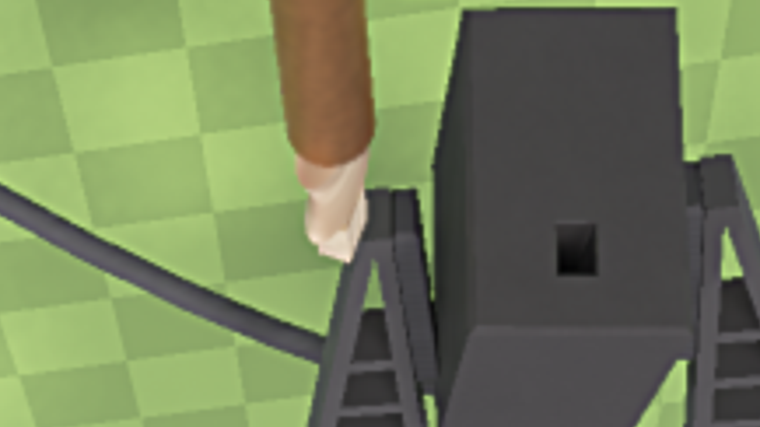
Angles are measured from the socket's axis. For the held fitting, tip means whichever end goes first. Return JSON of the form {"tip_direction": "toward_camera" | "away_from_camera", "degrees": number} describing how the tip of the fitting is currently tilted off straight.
{"tip_direction": "away_from_camera", "degrees": 6.5}
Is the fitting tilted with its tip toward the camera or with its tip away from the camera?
It's tilted 6.5° with its tip away from the camera.
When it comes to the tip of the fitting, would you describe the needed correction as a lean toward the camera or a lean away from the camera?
Toward
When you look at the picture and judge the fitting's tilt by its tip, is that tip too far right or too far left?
The tip is too far right.
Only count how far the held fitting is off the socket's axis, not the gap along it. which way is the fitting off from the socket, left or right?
left
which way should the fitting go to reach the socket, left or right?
right
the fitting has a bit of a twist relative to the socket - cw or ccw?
cw
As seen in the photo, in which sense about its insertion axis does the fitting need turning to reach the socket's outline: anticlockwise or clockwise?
anticlockwise
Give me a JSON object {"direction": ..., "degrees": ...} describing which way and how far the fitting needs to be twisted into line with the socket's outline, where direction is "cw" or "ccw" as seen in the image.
{"direction": "ccw", "degrees": 20.0}
